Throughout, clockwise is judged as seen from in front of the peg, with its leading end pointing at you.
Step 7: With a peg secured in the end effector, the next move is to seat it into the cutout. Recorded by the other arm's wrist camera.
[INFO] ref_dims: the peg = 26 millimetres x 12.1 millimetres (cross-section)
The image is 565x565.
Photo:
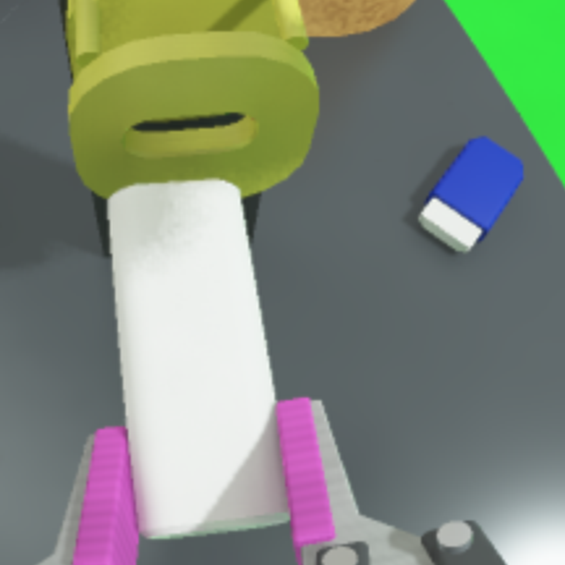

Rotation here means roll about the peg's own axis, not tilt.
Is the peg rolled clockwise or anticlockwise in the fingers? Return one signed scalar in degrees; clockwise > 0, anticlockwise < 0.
-13
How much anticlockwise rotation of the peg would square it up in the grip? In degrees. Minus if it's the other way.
-13
